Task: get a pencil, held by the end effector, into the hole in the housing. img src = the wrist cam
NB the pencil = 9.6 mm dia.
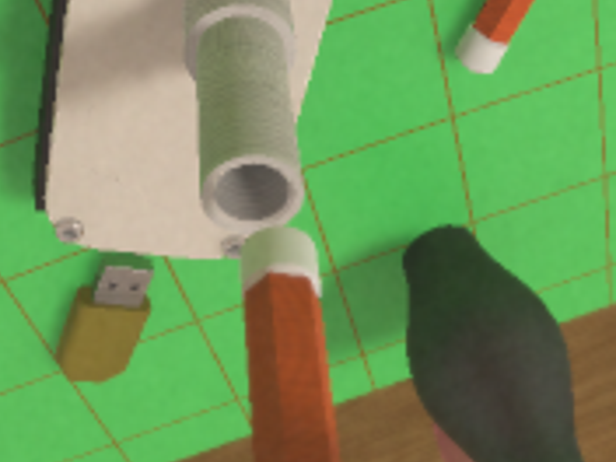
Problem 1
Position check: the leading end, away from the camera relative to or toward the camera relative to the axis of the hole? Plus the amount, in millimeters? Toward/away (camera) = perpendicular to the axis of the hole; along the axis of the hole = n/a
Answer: 5 mm toward

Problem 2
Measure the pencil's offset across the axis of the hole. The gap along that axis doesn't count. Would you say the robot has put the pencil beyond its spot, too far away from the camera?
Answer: No

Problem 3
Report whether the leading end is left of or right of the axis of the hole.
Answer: Right
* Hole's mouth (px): (252,196)
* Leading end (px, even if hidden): (277,248)
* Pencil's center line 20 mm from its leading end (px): (288,370)
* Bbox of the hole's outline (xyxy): [214, 166, 289, 224]
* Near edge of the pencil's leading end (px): (275,226)
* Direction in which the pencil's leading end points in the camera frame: [-0.10, -0.75, 0.65]
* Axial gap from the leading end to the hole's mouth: 16 mm
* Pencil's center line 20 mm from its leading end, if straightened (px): (290,369)
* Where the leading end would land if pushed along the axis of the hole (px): (268,168)
